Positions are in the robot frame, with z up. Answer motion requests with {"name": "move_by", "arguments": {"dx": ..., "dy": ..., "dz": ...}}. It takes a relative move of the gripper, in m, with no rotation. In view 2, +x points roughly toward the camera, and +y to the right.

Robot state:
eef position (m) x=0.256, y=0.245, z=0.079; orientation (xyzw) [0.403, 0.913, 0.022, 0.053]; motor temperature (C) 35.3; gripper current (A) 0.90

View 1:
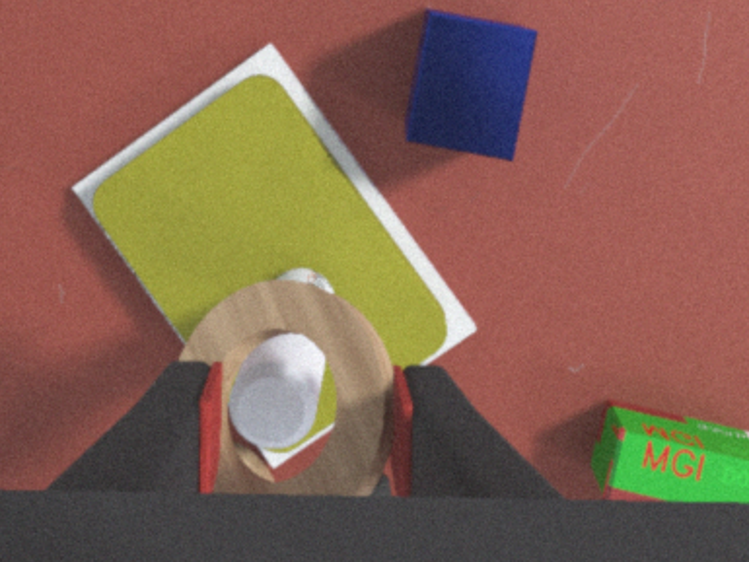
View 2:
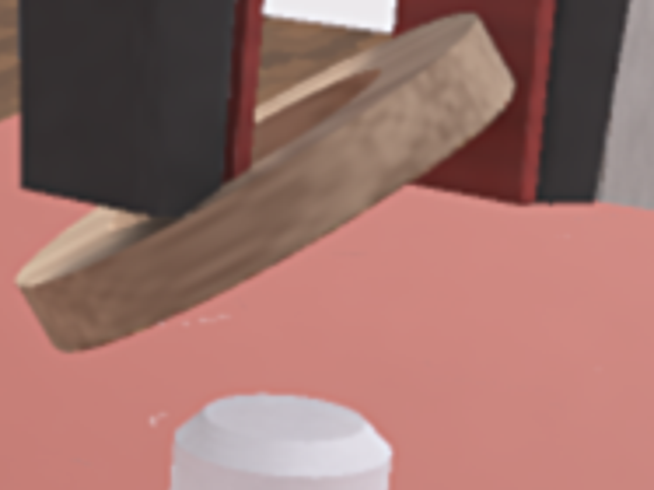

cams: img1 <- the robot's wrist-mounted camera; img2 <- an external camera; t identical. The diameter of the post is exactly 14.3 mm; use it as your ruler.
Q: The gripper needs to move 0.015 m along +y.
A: {"name": "move_by", "arguments": {"dx": 0.000, "dy": 0.015, "dz": 0.000}}

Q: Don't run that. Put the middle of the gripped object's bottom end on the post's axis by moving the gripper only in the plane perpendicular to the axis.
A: {"name": "move_by", "arguments": {"dx": 0.007, "dy": 0.001, "dz": 0.000}}
